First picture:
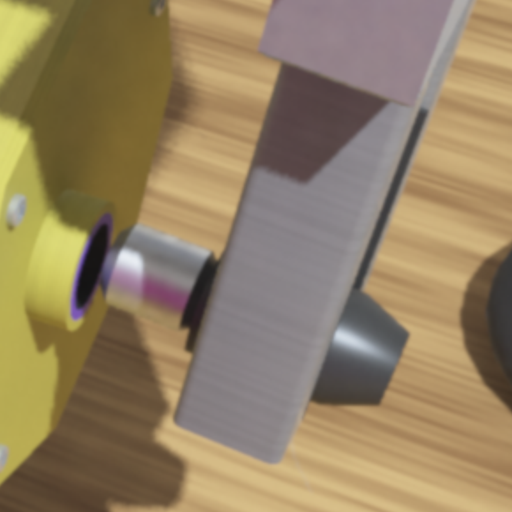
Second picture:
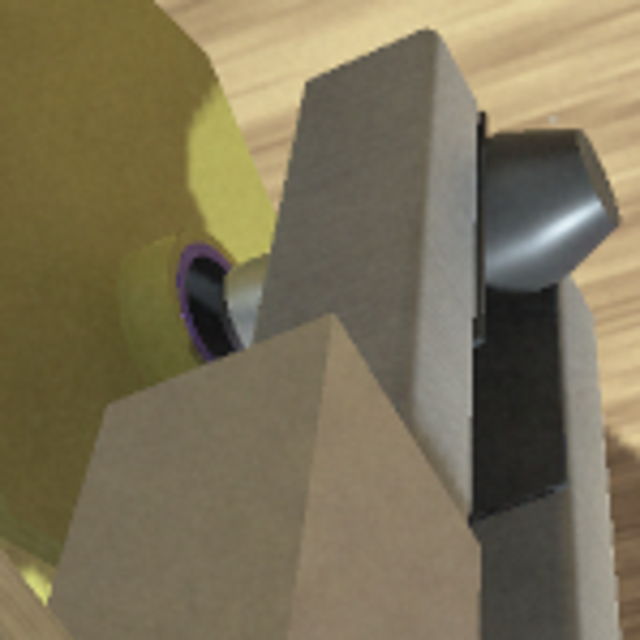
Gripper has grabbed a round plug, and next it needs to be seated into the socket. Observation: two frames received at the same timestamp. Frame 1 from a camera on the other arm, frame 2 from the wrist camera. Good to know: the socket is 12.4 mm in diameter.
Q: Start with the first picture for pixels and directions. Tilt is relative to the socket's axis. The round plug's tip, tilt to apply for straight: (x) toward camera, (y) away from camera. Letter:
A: y

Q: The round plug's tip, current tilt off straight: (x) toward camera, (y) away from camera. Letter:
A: x

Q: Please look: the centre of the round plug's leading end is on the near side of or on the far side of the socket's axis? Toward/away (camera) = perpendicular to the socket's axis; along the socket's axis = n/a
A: Near side

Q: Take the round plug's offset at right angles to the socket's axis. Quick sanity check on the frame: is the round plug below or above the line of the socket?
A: Above
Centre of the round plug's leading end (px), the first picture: (111, 258)
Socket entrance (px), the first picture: (91, 266)
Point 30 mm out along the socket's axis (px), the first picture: (303, 332)
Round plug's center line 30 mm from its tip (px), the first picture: (322, 341)
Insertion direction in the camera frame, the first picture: [-0.90, -0.32, 0.31]
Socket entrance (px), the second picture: (218, 312)
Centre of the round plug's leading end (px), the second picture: (239, 325)
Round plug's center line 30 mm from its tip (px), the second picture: (505, 216)
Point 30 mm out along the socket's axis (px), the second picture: (477, 218)
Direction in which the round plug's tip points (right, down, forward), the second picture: [-0.90, 0.37, 0.24]
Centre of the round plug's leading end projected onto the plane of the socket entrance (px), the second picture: (215, 334)
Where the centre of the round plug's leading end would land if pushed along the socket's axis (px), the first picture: (91, 252)

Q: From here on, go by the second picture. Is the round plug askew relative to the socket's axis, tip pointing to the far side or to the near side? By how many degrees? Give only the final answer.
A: Near side, 5.0°

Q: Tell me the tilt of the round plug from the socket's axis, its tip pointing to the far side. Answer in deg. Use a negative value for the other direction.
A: -5.0
